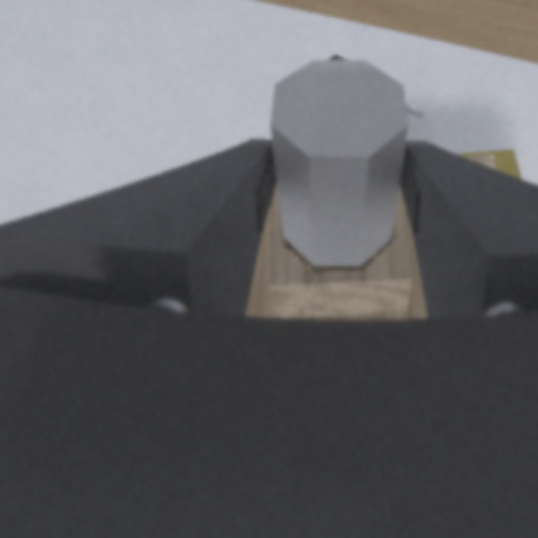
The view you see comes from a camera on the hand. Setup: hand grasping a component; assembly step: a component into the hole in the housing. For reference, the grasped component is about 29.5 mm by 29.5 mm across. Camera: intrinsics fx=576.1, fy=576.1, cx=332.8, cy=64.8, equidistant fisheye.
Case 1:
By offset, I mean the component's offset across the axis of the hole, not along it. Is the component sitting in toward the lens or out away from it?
in
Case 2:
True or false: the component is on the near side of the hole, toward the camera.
True
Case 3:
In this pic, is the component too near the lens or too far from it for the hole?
Too near
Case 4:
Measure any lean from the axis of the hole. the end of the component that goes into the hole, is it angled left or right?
left
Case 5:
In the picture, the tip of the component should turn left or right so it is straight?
right
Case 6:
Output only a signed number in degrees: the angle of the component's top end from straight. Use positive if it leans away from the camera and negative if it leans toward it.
1.5
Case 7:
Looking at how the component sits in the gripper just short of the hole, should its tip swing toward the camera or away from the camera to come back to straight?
Its tip should swing 1.5° away from the camera.
